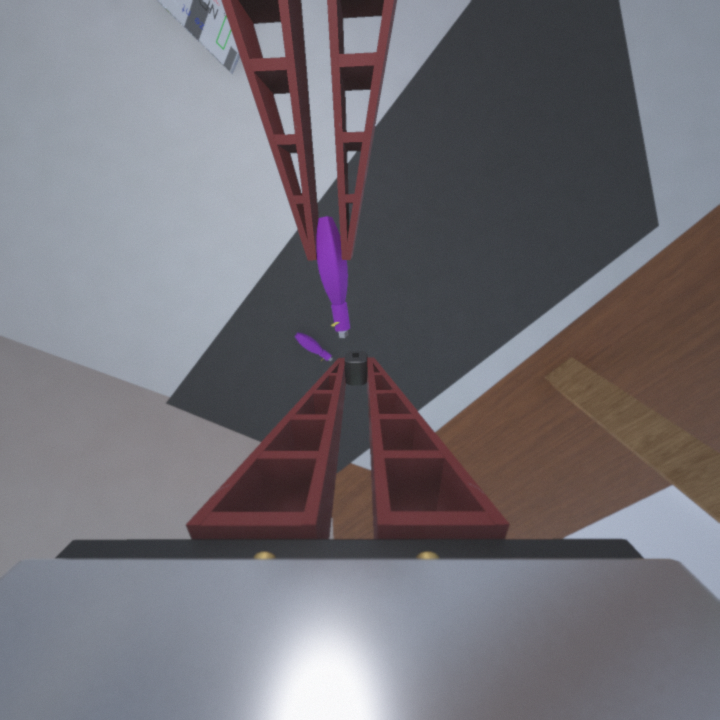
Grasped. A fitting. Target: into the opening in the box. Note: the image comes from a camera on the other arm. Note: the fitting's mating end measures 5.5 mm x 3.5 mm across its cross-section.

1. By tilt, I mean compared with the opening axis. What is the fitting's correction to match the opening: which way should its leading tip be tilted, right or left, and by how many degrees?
Left, 6.0 degrees

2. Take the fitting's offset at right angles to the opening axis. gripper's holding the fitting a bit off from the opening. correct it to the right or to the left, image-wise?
to the right

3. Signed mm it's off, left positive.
6.6 mm

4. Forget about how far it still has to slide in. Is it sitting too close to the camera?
No

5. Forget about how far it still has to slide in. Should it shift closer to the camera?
Yes

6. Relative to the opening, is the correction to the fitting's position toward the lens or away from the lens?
Toward the lens

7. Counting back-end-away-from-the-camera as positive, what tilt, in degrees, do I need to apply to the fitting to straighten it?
-3.9 degrees

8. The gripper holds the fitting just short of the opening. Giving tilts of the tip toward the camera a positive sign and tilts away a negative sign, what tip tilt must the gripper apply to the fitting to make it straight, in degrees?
-3.9°
